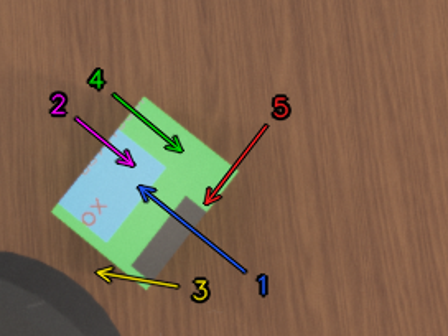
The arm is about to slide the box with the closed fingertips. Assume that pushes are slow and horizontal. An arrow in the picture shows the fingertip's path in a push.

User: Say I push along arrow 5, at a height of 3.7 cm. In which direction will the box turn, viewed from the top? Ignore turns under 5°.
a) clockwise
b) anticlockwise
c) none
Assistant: a
